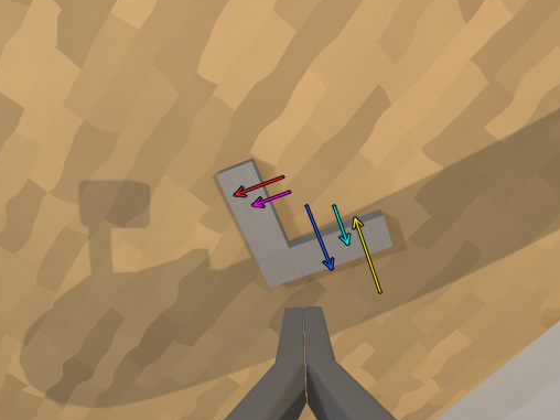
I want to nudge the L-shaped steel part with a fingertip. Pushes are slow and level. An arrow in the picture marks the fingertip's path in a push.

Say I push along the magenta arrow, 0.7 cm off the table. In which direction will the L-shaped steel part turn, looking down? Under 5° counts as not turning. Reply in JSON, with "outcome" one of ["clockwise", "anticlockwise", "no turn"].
{"outcome": "anticlockwise"}

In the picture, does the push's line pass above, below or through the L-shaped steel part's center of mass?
Above it

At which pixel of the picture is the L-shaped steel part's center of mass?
(296, 233)

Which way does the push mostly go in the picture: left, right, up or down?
left

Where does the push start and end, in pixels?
From (289, 191) to (253, 205)
